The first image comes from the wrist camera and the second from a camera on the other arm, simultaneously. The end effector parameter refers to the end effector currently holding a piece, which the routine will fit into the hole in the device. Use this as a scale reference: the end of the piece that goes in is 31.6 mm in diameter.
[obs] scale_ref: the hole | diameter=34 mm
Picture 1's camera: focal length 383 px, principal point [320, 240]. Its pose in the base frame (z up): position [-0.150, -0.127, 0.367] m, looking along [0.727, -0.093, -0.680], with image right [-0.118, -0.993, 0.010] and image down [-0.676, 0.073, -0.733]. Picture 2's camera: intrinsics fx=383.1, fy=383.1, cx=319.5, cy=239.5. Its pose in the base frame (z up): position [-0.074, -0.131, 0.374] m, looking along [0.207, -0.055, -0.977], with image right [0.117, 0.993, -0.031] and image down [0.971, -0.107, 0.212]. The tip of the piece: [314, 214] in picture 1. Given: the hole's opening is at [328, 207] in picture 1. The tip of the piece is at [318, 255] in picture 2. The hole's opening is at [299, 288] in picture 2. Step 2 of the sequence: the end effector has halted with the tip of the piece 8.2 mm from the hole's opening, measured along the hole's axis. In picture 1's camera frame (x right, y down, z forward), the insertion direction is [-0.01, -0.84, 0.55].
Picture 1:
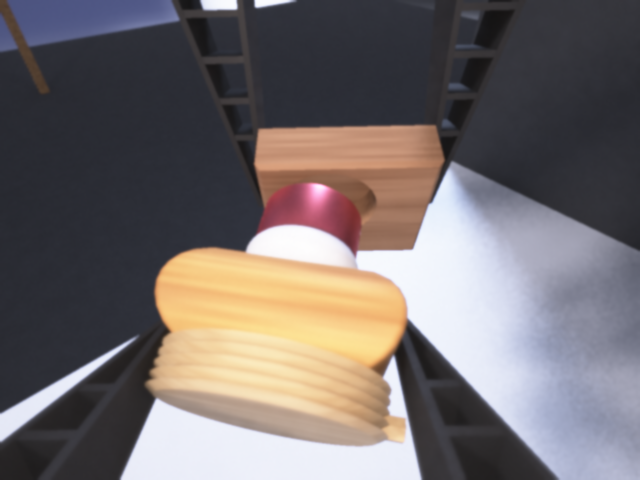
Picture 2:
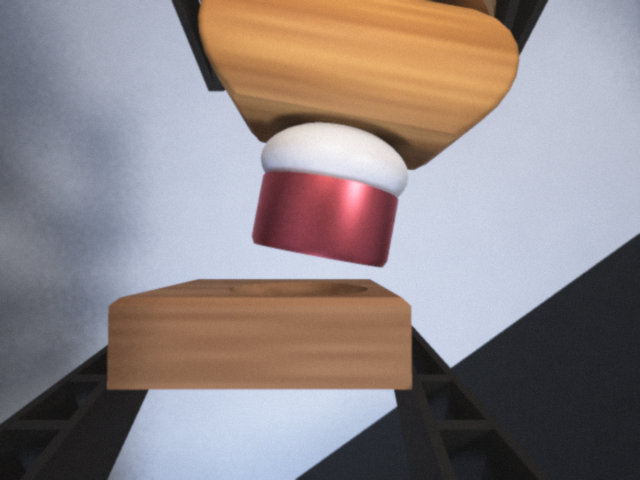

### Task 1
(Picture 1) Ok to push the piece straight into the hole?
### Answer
No. Swing the piece's rear end 11° right, pivoting on its leading end. Move the piece 0.5 cm right and 0.7 cm to the far side. Then push it straight in.
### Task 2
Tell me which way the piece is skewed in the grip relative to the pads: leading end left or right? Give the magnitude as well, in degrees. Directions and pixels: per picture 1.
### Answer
Right, 11°
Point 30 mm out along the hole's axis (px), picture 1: [330, 283]
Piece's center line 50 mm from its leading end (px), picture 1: [278, 367]
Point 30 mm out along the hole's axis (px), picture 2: [299, 168]
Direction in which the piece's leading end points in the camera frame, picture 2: [-0.18, 0.98, -0.02]
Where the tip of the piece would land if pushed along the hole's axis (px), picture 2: [318, 290]
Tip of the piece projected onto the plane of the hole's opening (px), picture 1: [314, 195]
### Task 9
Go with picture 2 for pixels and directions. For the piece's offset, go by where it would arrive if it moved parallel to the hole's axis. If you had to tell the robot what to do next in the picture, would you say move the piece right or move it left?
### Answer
I'd say move it left.
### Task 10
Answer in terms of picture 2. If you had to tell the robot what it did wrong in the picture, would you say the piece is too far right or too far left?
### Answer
I'd say it's too far right.
